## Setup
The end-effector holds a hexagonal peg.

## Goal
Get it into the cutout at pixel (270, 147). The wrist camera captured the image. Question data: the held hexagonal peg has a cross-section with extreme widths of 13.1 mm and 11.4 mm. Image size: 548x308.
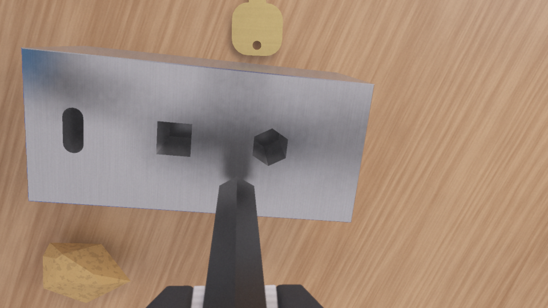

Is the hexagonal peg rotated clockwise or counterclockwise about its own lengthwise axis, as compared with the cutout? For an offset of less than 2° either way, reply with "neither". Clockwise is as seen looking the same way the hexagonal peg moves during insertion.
Counterclockwise
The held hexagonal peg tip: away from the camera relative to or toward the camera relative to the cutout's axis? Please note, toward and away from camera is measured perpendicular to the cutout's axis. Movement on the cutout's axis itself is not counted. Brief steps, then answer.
Tip at (236, 195), cutout at (270, 147)
Gap along the axis ≈ 13.1 mm
Pushed straight in, it lands at (236, 182)
Its miss has a component of 30.6 px away from the camera
Scale that way ≈ 2.67 px/mm
Offset = 30.6 / 2.67 = 11.5 mm
Answer: Away
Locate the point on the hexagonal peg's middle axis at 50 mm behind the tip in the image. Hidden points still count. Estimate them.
(235, 278)
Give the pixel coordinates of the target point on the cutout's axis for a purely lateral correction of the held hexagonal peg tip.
(273, 157)
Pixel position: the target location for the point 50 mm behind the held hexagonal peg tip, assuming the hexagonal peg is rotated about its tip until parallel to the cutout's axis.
(235, 278)
